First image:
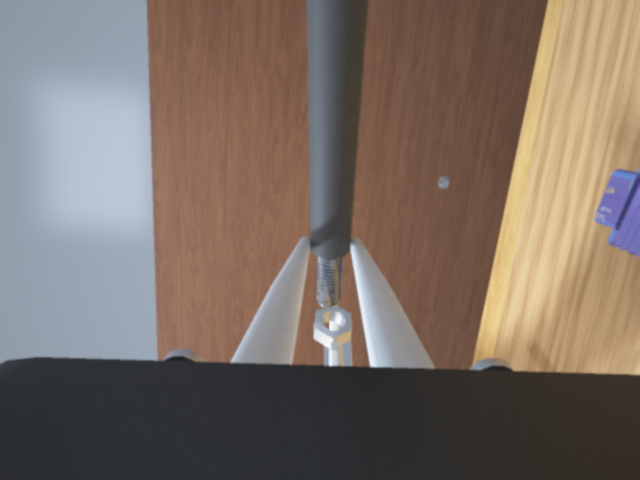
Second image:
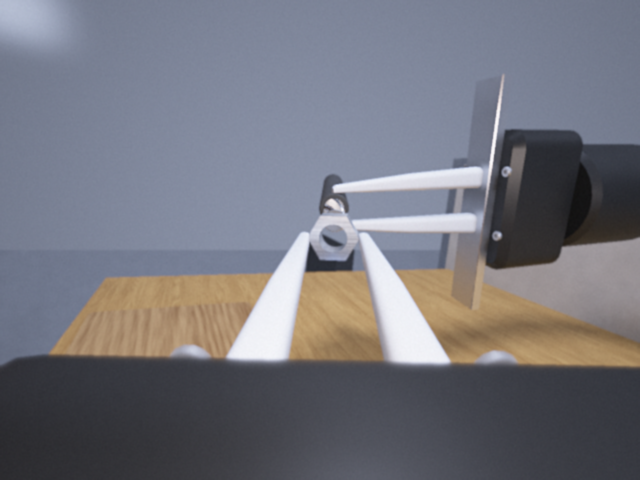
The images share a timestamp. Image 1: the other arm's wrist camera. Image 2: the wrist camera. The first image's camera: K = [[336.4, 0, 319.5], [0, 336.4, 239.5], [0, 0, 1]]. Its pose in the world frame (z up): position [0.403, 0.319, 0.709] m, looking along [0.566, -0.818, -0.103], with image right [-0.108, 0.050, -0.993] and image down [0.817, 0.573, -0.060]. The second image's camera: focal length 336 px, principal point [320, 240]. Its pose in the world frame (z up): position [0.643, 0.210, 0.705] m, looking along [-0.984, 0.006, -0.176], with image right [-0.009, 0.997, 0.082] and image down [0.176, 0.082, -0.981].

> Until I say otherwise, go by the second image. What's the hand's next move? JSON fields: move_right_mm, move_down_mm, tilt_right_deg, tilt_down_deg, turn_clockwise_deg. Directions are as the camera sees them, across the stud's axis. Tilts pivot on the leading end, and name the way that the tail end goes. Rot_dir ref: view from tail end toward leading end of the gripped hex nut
{"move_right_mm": -0.2, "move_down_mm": -2.3, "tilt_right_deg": 6, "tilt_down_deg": 4, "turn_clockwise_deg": 0}
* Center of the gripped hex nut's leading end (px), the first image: [333, 320]
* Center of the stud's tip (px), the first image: [328, 299]
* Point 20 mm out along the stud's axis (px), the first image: [327, 330]
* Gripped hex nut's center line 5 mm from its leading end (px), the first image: [332, 326]
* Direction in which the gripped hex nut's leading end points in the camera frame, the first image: [0.07, -0.74, -0.67]
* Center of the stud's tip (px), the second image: [334, 220]
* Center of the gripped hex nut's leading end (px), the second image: [335, 234]
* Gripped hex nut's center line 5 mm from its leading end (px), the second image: [334, 236]
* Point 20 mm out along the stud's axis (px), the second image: [335, 233]
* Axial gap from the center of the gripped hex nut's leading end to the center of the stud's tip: 1.27 cm
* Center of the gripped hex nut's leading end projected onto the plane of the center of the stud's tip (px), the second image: [334, 226]
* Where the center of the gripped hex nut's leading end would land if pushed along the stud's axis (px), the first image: [334, 300]
